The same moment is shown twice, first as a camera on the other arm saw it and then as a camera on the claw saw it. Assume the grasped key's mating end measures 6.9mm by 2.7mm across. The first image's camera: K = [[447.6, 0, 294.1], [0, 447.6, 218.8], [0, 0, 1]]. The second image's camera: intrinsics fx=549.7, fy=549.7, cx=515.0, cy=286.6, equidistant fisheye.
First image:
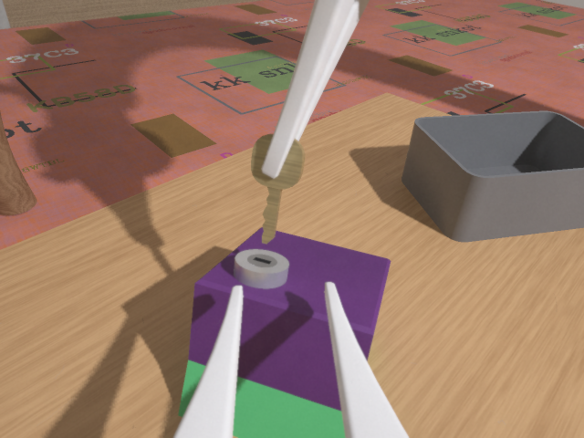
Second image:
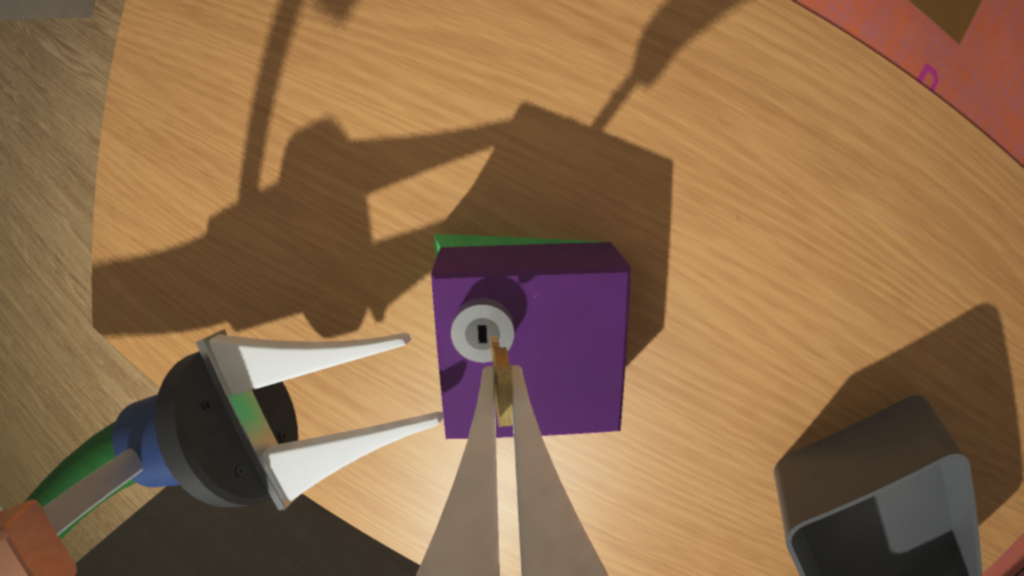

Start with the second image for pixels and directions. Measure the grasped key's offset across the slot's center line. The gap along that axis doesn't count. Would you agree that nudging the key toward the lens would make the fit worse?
Yes
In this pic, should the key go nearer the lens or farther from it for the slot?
Farther
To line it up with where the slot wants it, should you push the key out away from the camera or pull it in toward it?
Push out
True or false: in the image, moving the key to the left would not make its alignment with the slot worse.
True
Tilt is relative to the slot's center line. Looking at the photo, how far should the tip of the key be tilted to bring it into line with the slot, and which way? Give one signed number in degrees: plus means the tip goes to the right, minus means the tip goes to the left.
4°
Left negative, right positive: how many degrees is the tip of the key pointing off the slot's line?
-4°
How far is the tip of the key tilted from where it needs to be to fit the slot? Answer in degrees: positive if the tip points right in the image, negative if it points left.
-4°
